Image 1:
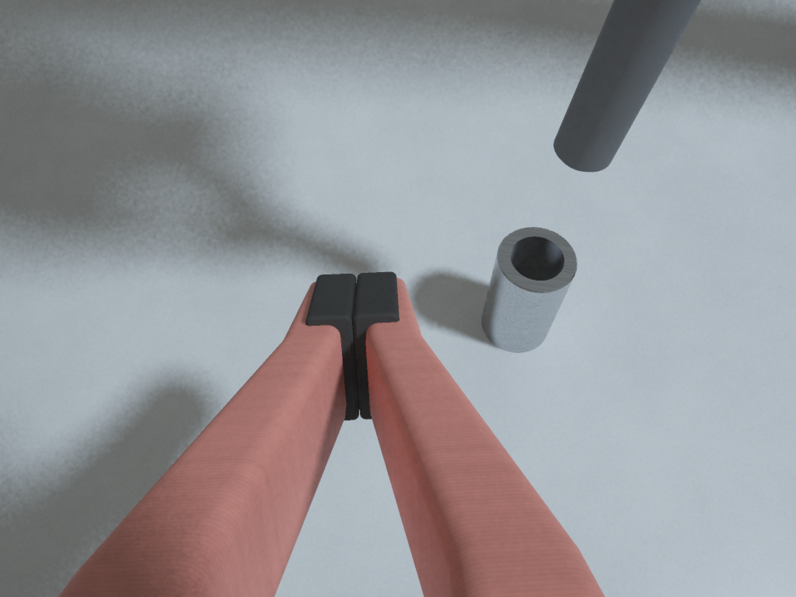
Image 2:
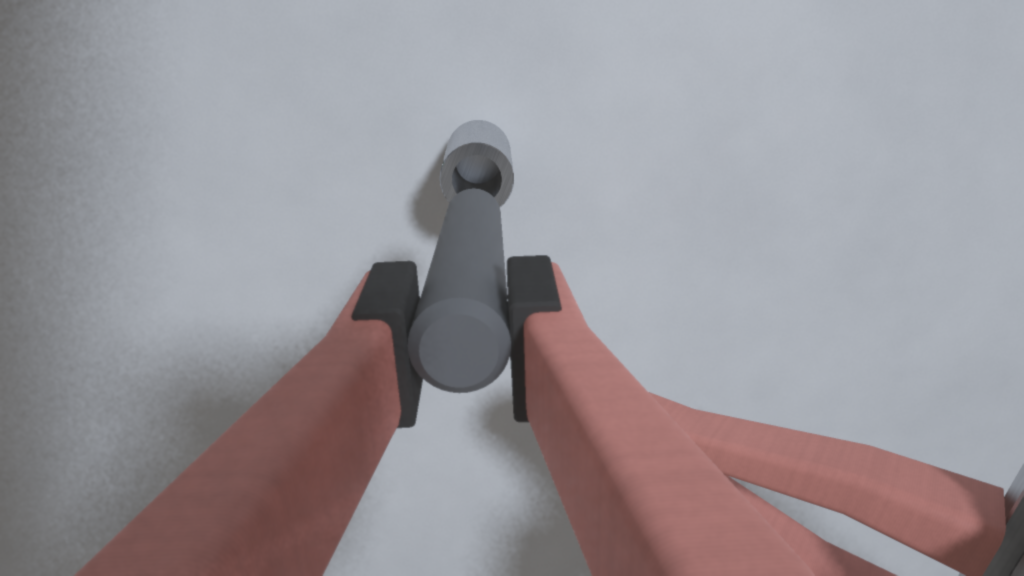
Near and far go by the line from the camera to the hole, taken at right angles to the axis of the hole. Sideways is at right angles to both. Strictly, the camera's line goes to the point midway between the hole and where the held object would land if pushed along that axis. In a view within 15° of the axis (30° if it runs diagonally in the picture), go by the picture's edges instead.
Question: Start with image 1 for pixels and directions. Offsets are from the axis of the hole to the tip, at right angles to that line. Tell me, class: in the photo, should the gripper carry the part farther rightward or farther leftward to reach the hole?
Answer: It should carry it farther leftward.
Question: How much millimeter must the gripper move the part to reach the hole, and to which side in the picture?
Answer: 1.6 mm to the left
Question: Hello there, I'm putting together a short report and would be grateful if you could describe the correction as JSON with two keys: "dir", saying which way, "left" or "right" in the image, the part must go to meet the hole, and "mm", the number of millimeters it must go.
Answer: {"dir": "left", "mm": 1.6}
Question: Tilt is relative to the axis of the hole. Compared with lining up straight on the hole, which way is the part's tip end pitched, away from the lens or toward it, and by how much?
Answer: Toward the lens, 3°
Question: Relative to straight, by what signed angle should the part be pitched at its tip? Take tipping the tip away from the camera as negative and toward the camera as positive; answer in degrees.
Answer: -3°
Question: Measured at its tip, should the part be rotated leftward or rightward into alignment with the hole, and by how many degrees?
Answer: Rightward, 5°
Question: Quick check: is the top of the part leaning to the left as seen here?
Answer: No.
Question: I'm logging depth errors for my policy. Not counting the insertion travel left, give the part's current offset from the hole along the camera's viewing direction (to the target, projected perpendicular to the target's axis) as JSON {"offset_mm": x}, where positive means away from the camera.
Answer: {"offset_mm": 1.2}
